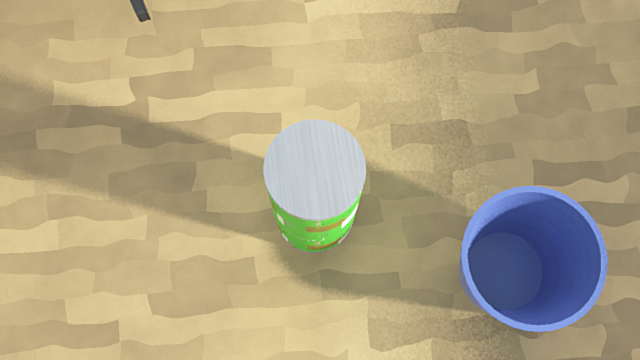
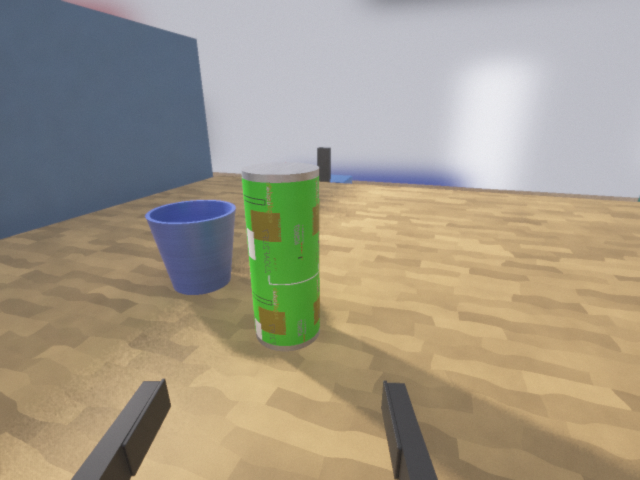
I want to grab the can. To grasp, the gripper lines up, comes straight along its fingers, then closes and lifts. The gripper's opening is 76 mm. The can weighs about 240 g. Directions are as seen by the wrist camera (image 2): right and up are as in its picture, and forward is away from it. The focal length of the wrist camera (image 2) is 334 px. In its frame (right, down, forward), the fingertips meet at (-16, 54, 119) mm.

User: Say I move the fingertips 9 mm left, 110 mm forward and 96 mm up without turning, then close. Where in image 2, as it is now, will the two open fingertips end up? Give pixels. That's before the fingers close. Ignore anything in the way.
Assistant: (227, 179) and (338, 179)

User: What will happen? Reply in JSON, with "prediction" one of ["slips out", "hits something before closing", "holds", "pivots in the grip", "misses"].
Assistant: {"prediction": "holds"}

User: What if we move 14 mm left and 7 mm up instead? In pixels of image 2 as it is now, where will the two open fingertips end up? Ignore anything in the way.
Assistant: (130, 372) and (343, 373)

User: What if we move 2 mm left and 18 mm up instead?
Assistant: (163, 340) and (377, 341)

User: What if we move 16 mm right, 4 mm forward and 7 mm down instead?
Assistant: (216, 405) and (423, 407)

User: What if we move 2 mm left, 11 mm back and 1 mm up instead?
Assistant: (148, 404) and (383, 406)

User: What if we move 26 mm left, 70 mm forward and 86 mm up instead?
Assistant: (178, 184) and (313, 183)

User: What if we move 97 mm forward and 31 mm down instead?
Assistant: (236, 371) and (354, 372)

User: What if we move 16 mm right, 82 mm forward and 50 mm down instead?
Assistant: (257, 413) and (383, 414)
